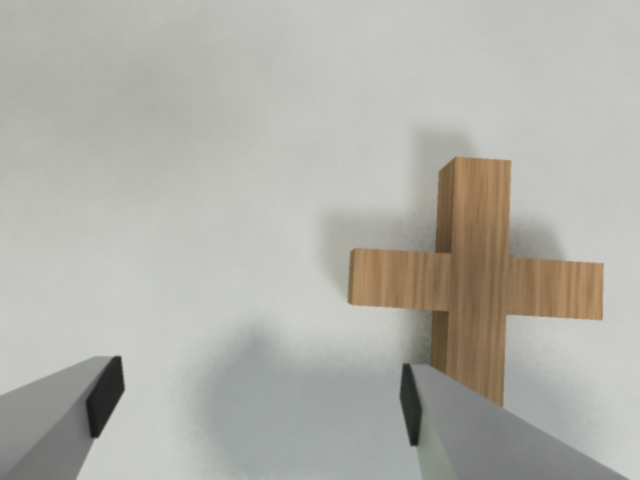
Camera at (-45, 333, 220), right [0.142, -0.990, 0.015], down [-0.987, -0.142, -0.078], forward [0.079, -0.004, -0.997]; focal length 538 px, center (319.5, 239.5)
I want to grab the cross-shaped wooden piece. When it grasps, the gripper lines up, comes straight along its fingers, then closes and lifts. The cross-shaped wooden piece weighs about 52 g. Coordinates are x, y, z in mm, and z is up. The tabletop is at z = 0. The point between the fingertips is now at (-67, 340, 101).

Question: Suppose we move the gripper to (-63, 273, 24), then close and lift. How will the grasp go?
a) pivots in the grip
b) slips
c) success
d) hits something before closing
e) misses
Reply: c

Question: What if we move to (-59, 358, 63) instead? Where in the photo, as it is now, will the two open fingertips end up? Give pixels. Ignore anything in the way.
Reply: (113, 313) and (321, 319)

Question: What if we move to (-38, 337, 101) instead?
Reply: (162, 241) and (433, 249)

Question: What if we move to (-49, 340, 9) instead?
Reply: (214, 287) and (367, 291)

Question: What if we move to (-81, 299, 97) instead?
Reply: (302, 461) and (569, 468)

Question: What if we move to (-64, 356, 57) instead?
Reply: (123, 330) and (325, 335)

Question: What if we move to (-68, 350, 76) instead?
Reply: (120, 356) and (348, 363)
